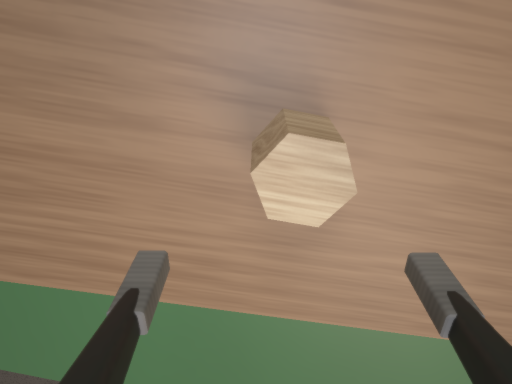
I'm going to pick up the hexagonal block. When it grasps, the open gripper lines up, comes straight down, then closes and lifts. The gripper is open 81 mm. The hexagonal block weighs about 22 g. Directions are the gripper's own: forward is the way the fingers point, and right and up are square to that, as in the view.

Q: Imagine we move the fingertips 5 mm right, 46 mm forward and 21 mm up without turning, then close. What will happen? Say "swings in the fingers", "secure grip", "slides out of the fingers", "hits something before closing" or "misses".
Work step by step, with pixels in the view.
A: Open fingertips: (199, 154) and (386, 155)
Their height above the table: 9 mm
Way in: clear.
The fingers overlap it by 26 mm from their tips.
Width at the pads: 38 mm
Once gripped, the pads press on it about 10° from head-on.
Weight: about 22 g
Center of mass: (299, 165), 1 mm horizontally from the middle of where it's gripped
The pads can hold that.
Answer: secure grip

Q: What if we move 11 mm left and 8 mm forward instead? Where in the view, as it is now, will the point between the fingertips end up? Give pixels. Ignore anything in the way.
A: (254, 247)

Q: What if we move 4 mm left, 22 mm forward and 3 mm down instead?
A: (272, 231)

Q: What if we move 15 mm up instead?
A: (289, 225)

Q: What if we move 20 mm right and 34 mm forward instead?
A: (328, 211)
